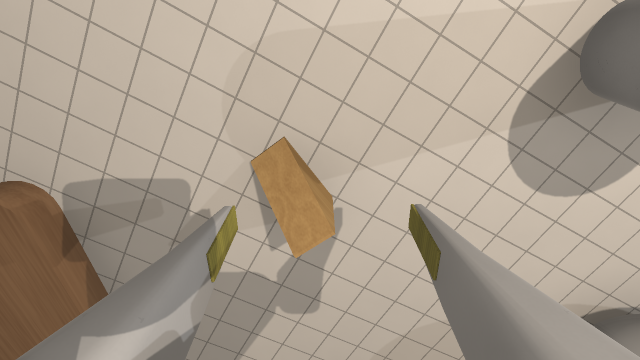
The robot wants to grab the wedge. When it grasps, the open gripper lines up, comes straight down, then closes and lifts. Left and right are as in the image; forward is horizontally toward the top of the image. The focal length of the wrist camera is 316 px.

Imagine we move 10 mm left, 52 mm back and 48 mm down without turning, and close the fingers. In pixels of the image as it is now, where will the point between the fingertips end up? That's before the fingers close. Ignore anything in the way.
[306, 248]

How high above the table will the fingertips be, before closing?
29 mm

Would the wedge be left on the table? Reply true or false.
true
